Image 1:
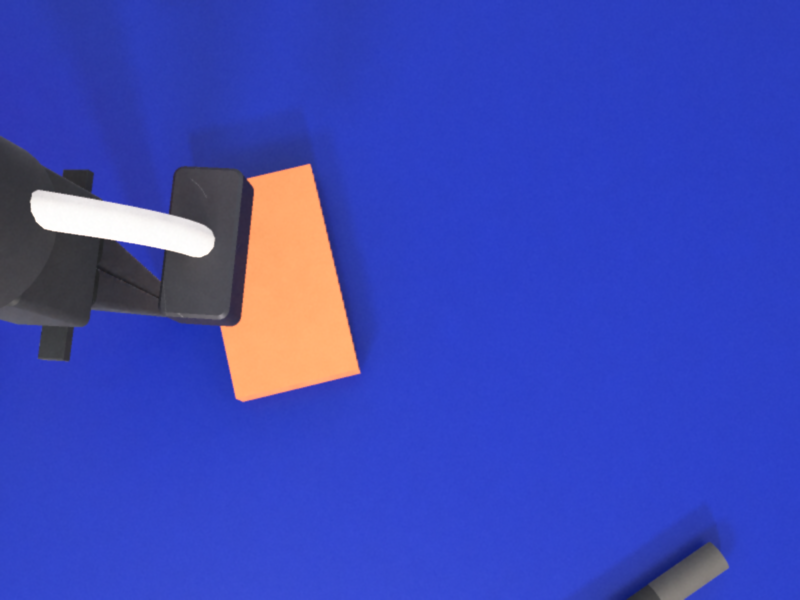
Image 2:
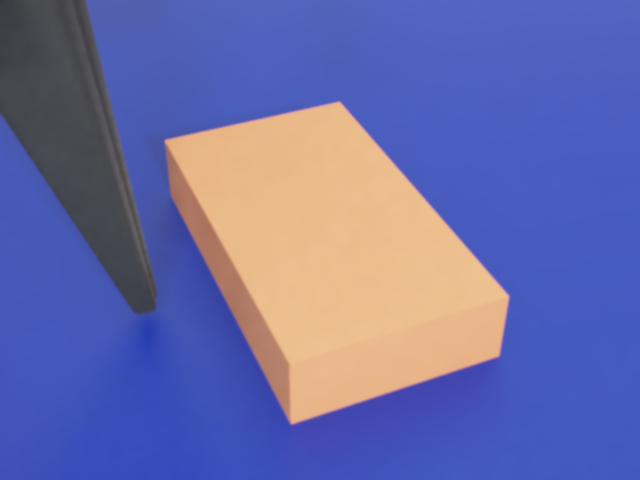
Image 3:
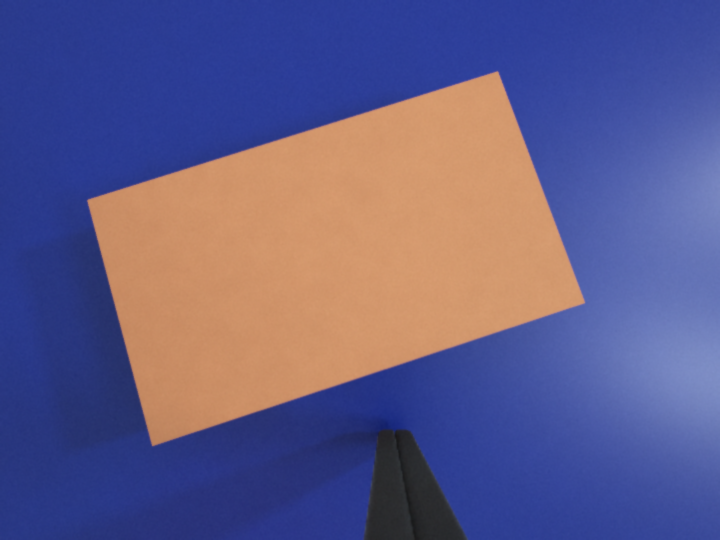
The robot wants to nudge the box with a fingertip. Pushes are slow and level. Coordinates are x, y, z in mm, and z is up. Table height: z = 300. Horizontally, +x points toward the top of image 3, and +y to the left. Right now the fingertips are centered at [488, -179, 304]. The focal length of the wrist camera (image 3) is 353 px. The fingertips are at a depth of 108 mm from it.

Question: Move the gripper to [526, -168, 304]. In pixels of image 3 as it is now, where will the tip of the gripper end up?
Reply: [356, 311]

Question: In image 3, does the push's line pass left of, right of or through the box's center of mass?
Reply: Through it

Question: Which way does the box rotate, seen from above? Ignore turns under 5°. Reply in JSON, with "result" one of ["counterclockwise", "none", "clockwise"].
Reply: {"result": "none"}
